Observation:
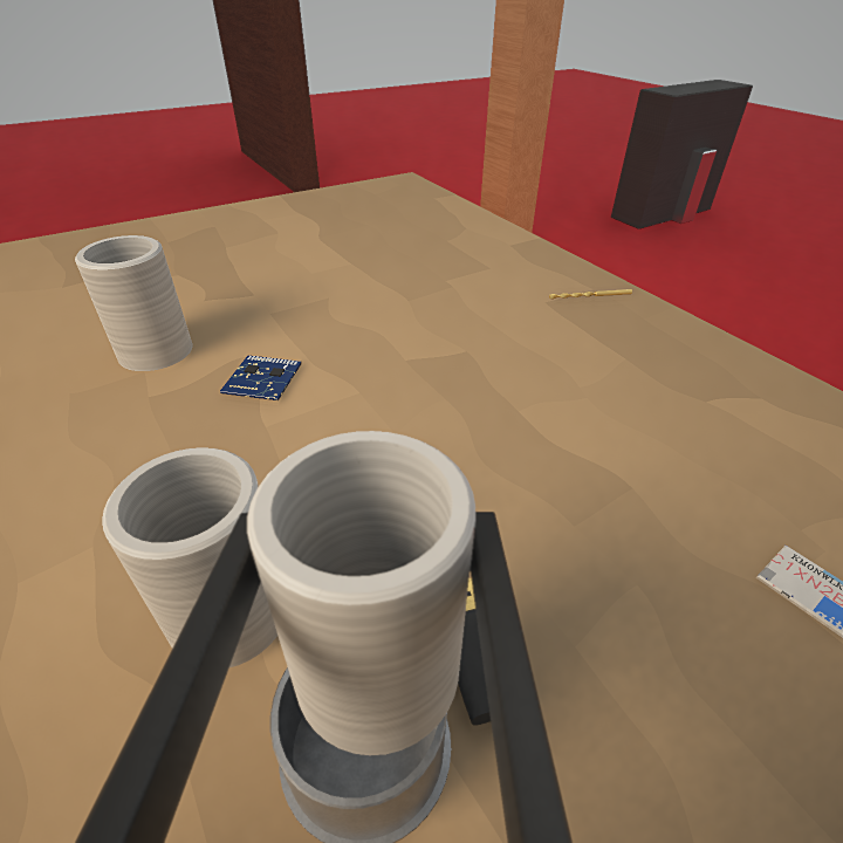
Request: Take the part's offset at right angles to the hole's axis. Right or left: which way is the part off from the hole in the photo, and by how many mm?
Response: Right, 5.5 mm

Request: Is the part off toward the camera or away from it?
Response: away

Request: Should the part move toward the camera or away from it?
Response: toward
